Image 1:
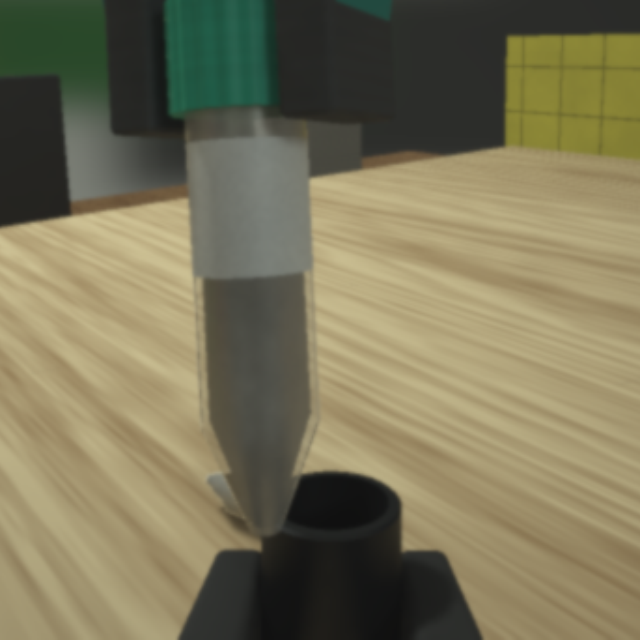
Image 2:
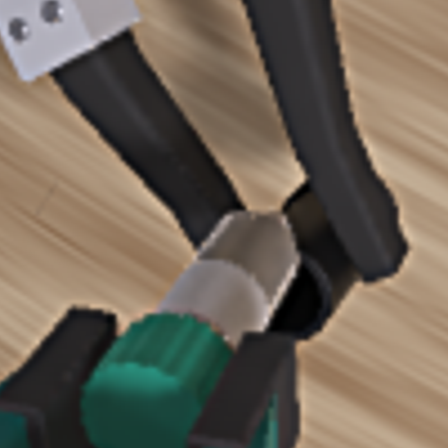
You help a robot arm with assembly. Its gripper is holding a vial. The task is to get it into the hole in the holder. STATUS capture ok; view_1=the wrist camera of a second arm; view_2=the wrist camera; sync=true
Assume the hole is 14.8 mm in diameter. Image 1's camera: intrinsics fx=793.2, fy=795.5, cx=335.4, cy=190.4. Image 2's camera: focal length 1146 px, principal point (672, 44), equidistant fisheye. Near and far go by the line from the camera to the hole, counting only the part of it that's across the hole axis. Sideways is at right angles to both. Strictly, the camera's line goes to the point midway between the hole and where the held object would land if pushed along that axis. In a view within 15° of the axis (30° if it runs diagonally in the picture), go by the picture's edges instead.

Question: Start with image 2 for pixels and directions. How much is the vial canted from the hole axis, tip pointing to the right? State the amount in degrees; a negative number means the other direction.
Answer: -6
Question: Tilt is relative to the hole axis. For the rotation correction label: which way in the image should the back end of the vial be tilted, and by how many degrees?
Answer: Left, 6°
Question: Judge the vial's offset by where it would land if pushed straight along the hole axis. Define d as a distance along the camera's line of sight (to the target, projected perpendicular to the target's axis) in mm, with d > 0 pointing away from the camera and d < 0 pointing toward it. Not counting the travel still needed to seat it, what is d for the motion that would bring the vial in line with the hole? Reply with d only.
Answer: 11.5
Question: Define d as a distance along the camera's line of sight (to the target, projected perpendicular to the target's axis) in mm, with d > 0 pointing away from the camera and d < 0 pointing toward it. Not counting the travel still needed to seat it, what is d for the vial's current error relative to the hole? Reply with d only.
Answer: -11.5
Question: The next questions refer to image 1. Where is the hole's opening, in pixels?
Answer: (331, 500)
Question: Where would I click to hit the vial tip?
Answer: (266, 529)
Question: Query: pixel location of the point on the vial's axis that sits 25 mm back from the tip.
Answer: (255, 307)
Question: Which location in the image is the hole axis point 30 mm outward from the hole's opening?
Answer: (332, 269)
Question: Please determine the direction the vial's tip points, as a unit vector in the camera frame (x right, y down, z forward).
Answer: [0.05, 1.00, 0.00]
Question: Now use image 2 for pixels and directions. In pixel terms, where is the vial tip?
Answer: (275, 219)
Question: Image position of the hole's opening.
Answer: (279, 294)
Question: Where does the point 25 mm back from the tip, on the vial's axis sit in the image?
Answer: (229, 290)
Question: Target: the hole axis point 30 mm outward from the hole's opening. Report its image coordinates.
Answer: (210, 378)
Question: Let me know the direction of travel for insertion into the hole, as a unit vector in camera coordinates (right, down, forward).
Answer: [0.03, -0.20, 0.98]
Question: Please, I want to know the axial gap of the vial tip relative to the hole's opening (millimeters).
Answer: 2.7
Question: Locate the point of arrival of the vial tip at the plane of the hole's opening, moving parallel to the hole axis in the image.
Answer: (281, 213)
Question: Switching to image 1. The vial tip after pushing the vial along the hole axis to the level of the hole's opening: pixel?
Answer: (266, 552)
